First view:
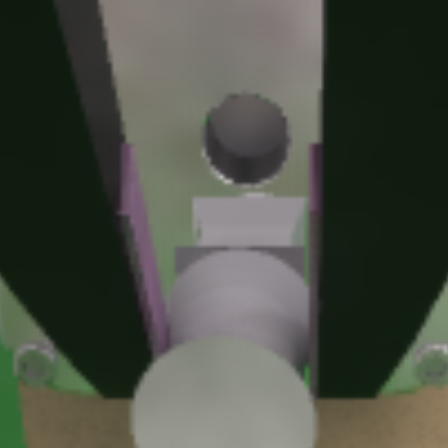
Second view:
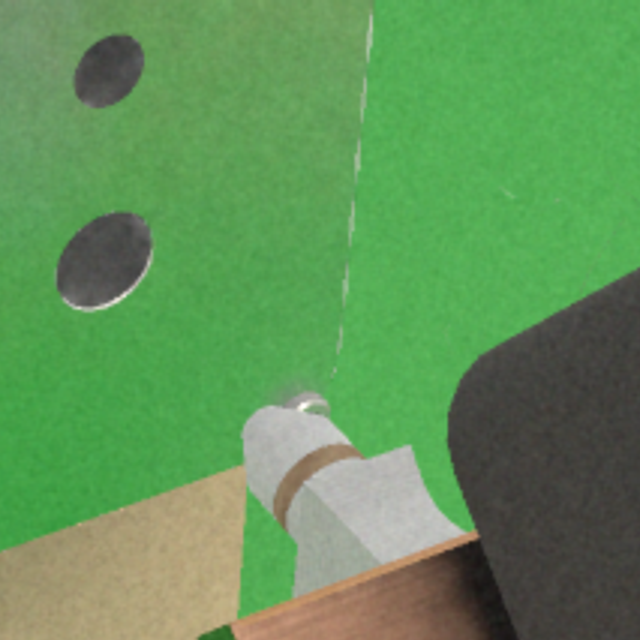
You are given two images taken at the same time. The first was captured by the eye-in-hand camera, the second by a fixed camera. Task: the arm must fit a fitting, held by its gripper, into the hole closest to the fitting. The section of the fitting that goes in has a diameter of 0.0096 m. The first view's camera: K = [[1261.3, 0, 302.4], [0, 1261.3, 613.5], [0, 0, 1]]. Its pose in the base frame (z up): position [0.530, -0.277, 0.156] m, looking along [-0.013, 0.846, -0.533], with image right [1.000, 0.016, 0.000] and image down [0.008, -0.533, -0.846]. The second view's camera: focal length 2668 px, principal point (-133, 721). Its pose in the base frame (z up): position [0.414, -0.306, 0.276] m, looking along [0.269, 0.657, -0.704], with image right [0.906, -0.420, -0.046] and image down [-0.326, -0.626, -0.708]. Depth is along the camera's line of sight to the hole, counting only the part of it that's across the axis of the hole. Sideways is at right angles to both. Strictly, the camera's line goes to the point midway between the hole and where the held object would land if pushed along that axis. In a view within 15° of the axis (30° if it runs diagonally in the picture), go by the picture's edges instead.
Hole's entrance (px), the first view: (246, 141)
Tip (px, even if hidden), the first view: (259, 226)
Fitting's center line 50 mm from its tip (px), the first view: (224, 418)
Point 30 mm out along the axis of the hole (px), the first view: (235, 204)
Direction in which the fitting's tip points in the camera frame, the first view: [0.02, -0.54, 0.84]
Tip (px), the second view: (263, 426)
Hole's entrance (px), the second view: (105, 261)
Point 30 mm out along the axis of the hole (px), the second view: (268, 429)
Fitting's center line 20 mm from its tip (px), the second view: (379, 553)
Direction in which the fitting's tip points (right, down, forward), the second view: [-0.42, -0.63, 0.65]
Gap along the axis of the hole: 26 mm
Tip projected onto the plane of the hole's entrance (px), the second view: (124, 283)
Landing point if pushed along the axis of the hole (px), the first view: (265, 169)
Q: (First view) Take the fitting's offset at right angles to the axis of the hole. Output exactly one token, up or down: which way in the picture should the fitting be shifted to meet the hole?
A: up
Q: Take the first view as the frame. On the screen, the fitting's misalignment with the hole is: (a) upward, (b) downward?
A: (b) downward
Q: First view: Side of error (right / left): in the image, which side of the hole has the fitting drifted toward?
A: Right
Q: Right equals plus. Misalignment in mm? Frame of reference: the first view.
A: 2 mm
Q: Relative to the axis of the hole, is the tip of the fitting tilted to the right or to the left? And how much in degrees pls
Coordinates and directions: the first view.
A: Right, 1°
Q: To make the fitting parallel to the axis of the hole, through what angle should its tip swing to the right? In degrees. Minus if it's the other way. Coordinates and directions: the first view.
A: -1
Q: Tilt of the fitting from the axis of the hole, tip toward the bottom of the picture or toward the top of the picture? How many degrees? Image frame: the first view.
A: Up, 1°
